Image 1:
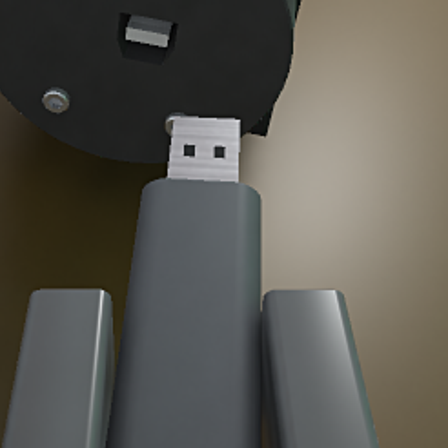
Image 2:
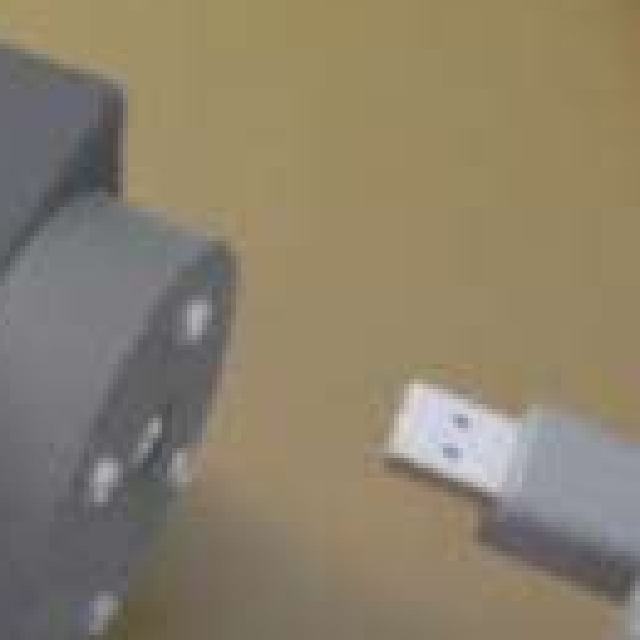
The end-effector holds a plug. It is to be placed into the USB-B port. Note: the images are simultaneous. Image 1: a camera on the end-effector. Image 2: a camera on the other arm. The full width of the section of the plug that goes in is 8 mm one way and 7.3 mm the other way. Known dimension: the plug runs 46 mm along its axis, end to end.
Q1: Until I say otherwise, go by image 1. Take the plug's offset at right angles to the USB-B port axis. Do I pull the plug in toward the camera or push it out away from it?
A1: Push it out away from the camera, 3 mm.

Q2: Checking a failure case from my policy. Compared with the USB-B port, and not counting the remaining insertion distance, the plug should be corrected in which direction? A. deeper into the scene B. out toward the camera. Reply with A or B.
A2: A

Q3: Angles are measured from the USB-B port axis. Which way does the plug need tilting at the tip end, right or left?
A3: Right

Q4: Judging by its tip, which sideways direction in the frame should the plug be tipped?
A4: Right

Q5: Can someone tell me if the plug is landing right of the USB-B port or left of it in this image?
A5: It's landing right of it.

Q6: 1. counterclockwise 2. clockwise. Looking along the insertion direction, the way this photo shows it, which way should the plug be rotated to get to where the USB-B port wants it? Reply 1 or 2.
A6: 2

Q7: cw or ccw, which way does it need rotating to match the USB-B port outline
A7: cw

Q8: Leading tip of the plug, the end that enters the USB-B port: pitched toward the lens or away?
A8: Toward the lens

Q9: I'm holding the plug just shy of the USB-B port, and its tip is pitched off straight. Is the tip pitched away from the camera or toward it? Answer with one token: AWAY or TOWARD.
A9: TOWARD

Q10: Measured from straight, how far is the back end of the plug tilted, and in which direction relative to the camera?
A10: 6°, away from the camera
